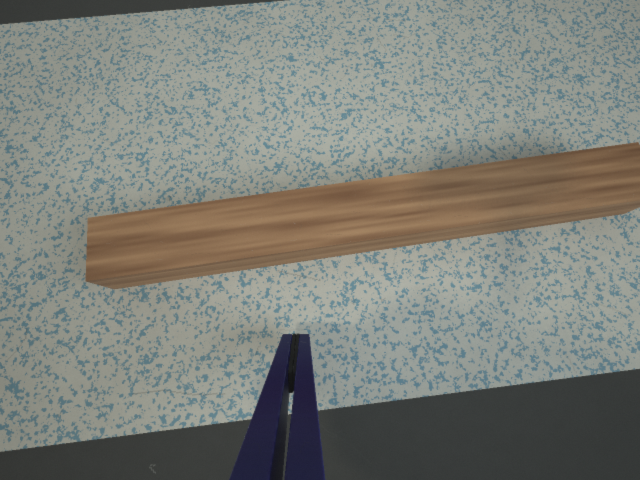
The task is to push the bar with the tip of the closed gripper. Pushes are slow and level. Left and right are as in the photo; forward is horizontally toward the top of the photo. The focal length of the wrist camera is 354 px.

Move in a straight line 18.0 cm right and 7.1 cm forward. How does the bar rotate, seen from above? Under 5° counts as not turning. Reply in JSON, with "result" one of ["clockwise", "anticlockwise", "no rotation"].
{"result": "no rotation"}

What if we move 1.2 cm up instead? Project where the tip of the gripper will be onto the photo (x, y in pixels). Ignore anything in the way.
[294, 341]

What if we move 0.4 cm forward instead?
[296, 332]
